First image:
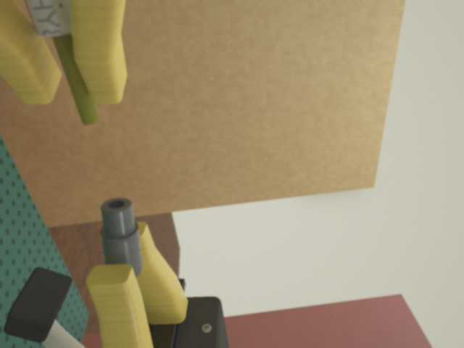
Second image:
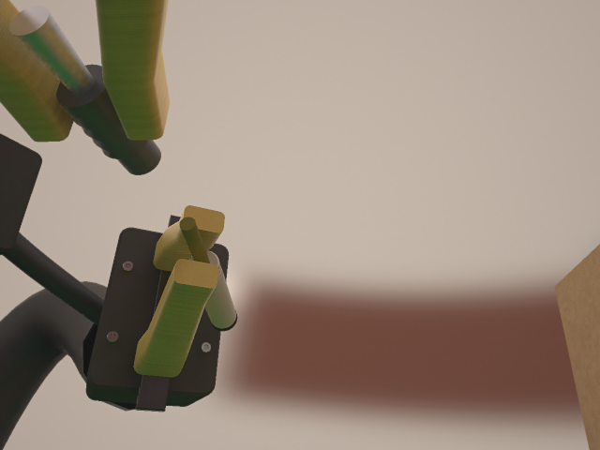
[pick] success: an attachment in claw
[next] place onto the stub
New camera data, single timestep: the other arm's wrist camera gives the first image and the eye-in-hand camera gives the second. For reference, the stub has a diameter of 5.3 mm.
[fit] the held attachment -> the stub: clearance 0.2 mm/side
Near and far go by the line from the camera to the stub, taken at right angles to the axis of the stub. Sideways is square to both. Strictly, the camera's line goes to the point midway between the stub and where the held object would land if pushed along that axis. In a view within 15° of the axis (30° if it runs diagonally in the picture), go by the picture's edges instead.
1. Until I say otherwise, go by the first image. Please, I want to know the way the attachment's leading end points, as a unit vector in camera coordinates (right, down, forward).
[0.02, -0.91, -0.41]

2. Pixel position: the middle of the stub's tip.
(91, 121)

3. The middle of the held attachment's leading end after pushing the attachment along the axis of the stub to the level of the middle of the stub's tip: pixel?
(90, 129)

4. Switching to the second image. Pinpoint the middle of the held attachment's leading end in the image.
(143, 159)

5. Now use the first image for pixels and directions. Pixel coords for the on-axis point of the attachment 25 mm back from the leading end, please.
(124, 262)

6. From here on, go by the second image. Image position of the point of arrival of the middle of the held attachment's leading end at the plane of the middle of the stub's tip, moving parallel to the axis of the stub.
(169, 218)

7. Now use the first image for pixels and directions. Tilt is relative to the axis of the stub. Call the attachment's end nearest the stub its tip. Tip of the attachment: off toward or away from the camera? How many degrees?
Away, 6°

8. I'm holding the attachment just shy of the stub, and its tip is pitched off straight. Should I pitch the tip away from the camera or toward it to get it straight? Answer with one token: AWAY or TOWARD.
TOWARD

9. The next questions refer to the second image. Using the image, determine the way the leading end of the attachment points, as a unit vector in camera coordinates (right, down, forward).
[0.17, 0.45, 0.88]

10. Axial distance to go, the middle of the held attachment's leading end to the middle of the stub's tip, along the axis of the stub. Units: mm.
29.2 mm

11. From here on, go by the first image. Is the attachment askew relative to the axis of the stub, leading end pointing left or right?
right

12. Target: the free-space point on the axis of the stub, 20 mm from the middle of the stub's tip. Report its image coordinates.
(108, 173)

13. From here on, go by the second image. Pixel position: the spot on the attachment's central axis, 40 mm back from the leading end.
(50, 46)

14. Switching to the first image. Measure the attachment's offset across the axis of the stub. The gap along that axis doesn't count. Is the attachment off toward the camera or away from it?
toward

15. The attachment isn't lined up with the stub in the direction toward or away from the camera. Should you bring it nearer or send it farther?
Farther

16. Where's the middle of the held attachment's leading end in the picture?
(116, 204)

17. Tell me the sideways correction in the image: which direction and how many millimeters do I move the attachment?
Right, 0.9 mm

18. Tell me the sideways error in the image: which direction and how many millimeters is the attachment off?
Left, 0.9 mm

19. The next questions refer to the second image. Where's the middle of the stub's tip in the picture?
(187, 223)

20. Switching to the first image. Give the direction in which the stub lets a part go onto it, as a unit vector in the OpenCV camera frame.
[-0.09, -0.83, -0.55]

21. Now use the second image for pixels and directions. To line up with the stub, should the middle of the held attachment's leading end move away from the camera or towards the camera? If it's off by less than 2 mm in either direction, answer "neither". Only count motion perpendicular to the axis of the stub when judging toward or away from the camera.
towards

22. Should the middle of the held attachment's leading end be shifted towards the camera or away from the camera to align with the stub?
towards
